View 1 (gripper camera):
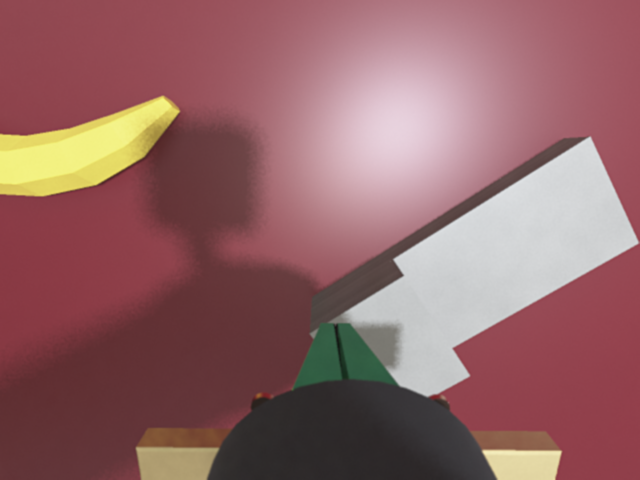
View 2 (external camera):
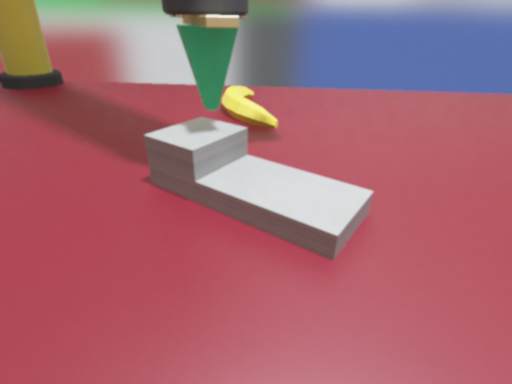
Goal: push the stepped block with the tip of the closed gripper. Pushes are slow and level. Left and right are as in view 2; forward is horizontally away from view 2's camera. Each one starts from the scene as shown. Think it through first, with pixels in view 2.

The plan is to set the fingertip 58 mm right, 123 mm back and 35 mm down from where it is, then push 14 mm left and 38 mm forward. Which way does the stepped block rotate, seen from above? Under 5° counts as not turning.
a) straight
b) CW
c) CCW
Center of mass: (235, 173)
Path: (302, 246) to (270, 205)
Looking along the push, its line passes 8 mm right of the center of mass.
Pushing on the right turns it counterclockwise.
Answer: c

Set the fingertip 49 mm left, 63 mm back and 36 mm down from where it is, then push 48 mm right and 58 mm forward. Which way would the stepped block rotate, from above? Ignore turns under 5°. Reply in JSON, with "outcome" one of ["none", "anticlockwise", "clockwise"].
Center of mass: (235, 173)
Path: (127, 186) to (211, 154)
Looking along the push, its line passes 44 mm left of the center of mass.
Pushing on the left turns it clockwise.
Answer: {"outcome": "clockwise"}

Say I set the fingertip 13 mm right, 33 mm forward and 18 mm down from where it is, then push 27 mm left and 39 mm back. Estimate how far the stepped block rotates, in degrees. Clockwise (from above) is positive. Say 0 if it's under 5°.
Center of mass: (235, 173)
Path: (231, 120) to (193, 133)
Looking along the push, its line passes 53 mm right of the center of mass.
Pushing on the right turns it counterclockwise.
Answer: -13
